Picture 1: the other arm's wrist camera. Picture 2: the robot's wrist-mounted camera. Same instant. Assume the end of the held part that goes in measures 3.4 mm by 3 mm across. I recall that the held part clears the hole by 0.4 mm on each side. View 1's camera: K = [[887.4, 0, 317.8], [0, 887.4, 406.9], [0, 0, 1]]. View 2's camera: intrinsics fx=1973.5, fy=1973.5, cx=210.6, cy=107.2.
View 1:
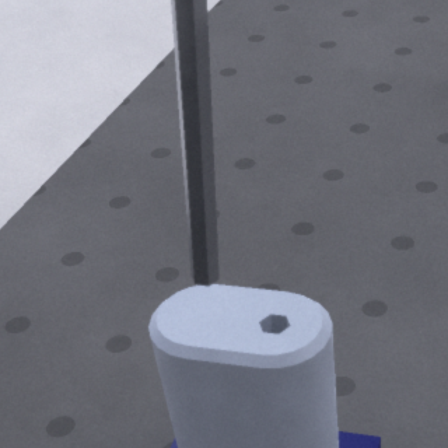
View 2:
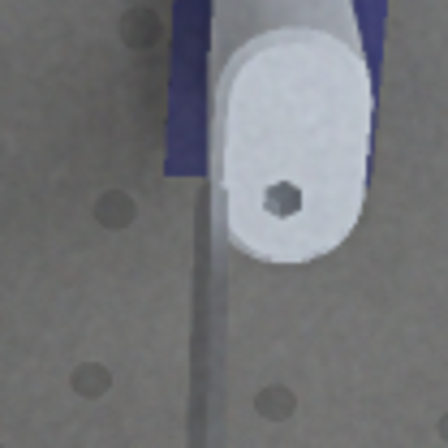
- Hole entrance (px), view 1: (274, 324)
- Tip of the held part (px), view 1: (205, 278)
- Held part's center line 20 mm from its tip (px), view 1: (196, 124)
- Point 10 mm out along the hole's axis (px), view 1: (267, 262)
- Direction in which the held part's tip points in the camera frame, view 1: [-0.05, 0.67, 0.74]
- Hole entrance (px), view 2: (282, 199)
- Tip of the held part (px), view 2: (211, 196)
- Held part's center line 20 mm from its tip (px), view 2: (209, 313)
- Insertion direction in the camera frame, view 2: [-0.01, -0.35, 0.94]
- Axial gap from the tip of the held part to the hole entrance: 12.5 mm
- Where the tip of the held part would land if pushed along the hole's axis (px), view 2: (210, 145)
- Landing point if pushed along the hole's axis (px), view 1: (219, 357)
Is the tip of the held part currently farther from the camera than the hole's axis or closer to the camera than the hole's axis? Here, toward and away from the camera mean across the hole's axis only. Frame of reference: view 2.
Closer
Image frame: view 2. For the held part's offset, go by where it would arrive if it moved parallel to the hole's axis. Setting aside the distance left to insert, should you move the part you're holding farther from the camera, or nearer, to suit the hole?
Farther
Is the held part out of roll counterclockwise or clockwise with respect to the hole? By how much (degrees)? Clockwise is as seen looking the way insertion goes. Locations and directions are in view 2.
3 degrees counterclockwise
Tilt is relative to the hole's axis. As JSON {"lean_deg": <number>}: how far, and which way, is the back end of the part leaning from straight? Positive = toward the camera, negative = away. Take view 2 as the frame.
{"lean_deg": -6}
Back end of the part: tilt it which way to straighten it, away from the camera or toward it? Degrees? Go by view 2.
Toward the camera, 6°
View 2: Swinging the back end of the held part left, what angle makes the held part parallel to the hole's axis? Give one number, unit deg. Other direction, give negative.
-1
